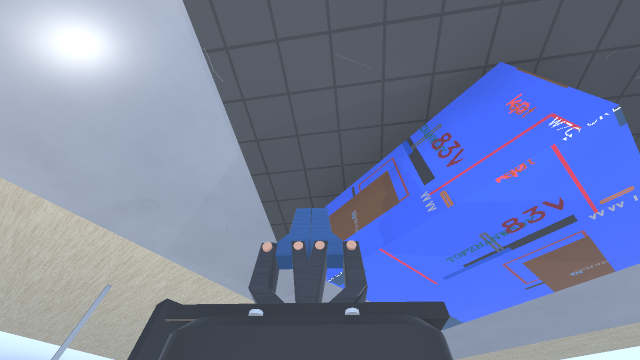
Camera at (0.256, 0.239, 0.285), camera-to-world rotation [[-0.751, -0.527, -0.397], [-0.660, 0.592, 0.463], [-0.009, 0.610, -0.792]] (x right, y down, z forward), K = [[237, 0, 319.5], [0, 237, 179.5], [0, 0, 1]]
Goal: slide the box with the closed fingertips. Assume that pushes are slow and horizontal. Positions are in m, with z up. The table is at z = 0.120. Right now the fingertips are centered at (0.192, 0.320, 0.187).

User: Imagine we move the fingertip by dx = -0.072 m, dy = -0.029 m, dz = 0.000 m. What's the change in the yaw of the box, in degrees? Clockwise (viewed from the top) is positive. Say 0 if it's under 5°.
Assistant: 0

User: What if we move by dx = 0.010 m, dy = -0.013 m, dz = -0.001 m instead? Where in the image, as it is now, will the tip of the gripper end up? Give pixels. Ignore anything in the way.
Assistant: (313, 192)

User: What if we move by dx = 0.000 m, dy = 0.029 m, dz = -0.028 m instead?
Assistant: (288, 208)

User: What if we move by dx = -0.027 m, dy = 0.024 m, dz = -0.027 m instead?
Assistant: (320, 222)

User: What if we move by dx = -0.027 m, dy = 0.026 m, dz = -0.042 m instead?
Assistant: (319, 210)

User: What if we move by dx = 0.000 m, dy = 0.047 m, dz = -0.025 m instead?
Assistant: (274, 223)

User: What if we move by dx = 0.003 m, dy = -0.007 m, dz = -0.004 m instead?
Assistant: (316, 201)

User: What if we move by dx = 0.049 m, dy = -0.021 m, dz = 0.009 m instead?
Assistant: (258, 153)

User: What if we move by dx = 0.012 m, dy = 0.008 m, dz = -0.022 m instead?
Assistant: (291, 188)
